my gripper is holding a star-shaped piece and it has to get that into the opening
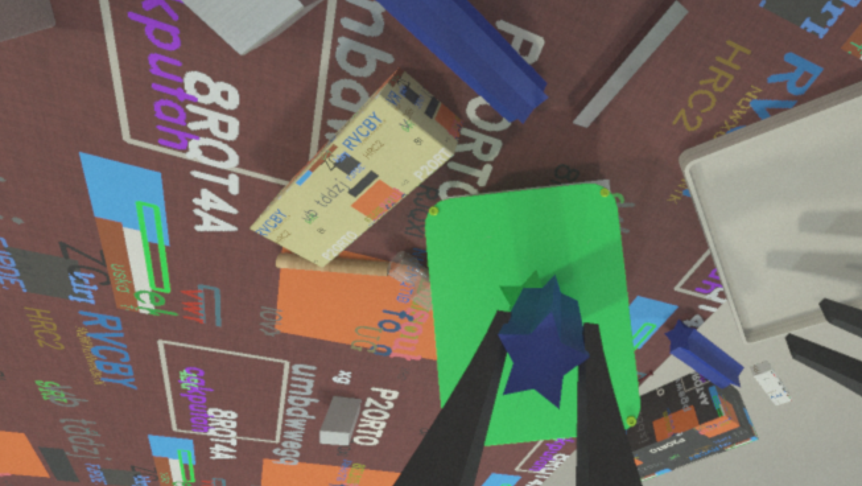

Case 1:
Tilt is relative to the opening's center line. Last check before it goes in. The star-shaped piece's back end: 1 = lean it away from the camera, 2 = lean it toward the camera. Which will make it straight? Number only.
1
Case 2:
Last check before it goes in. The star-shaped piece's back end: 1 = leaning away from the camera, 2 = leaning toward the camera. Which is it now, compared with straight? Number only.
2
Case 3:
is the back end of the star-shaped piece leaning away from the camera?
no
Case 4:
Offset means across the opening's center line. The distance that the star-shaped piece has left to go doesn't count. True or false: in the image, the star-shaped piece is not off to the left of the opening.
True
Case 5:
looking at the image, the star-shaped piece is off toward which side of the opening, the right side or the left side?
the right side
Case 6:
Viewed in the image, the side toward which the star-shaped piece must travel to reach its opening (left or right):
Left
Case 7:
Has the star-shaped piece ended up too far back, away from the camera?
No
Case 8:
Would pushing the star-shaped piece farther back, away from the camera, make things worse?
No
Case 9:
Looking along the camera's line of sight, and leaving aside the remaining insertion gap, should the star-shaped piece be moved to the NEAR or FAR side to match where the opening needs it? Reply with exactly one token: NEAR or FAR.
FAR
